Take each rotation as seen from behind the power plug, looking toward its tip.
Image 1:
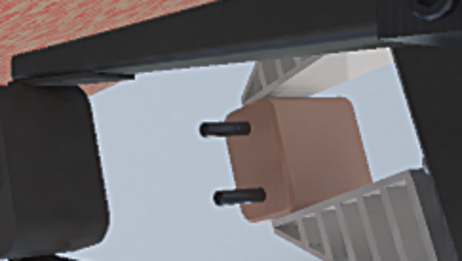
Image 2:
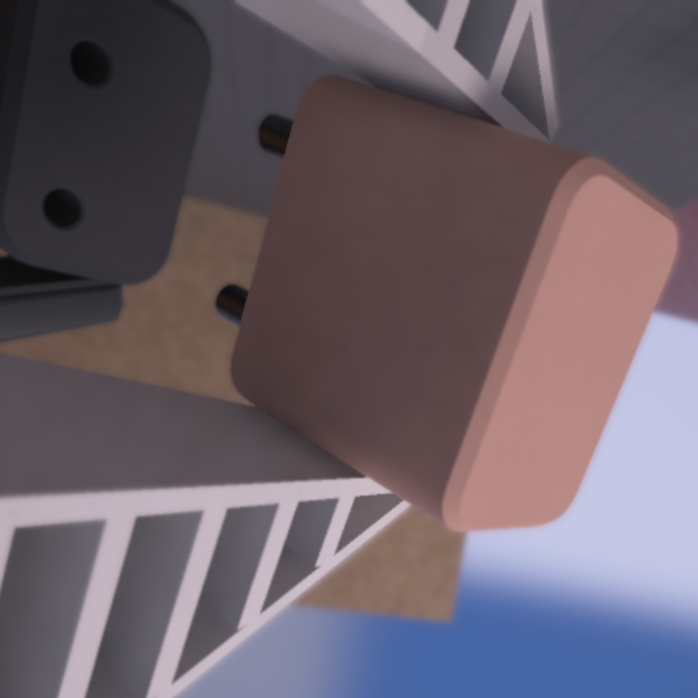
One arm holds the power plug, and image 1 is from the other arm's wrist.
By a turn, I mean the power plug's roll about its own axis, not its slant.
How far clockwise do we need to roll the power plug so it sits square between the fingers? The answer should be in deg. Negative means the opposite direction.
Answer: 2
